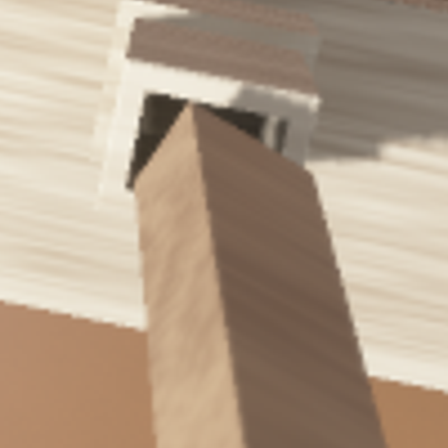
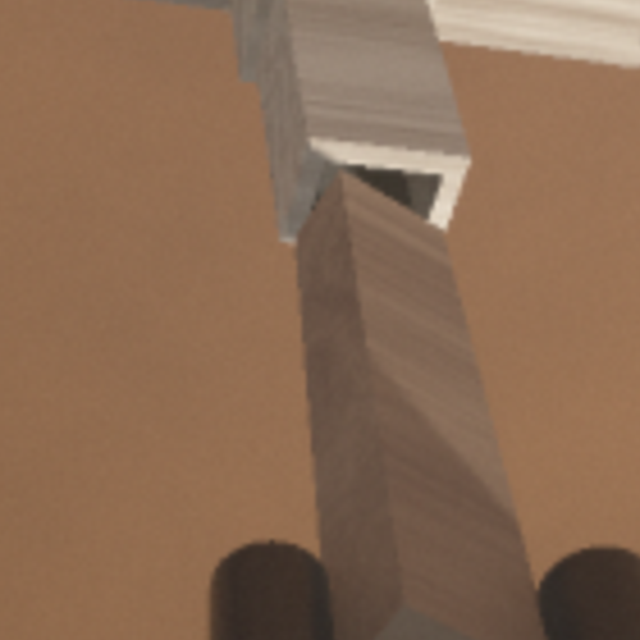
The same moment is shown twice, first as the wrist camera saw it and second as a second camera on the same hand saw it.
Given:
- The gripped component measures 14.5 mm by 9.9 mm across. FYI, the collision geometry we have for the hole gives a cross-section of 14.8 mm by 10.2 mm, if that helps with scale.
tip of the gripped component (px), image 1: (223, 178)
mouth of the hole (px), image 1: (206, 155)
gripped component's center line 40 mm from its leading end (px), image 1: (258, 375)
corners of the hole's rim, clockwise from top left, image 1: (145, 90), (289, 119), (266, 218), (124, 190)
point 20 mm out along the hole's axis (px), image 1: (208, 191)
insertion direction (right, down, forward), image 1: [0.09, -0.37, 0.93]
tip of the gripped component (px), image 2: (368, 233)
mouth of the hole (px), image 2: (373, 202)
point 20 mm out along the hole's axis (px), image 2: (395, 308)
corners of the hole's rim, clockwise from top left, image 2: (324, 160), (444, 175), (420, 243), (305, 229)
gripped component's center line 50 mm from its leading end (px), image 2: (405, 453)
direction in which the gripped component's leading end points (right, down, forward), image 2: [0.02, -0.57, 0.82]
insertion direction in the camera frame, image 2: [-0.05, -0.74, 0.67]
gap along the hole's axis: 7.3 mm
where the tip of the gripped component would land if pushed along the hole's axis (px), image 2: (361, 196)
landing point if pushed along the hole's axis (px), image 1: (222, 165)
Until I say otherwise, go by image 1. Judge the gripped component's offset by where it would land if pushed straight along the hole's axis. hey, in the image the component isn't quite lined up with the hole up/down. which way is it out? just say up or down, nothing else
down
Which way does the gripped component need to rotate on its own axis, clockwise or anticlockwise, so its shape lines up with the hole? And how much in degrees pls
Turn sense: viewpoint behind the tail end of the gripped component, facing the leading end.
anticlockwise, 21°
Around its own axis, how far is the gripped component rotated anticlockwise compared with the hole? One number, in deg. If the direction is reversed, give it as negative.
-21
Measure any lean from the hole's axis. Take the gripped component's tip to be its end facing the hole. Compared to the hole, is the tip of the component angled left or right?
Left.
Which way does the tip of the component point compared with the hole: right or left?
Left
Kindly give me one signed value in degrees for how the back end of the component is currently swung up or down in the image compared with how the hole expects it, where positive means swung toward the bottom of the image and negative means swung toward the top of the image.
+13°
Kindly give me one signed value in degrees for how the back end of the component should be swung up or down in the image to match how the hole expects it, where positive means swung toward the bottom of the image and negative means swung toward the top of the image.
-13°
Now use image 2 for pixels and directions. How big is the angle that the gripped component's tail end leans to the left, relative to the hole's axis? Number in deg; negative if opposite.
0
